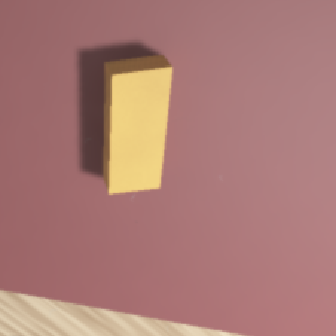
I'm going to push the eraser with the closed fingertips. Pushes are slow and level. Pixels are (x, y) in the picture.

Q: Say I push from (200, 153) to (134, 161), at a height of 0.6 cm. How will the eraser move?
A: It slides, and turns clockwise by about 30° (seen from above).
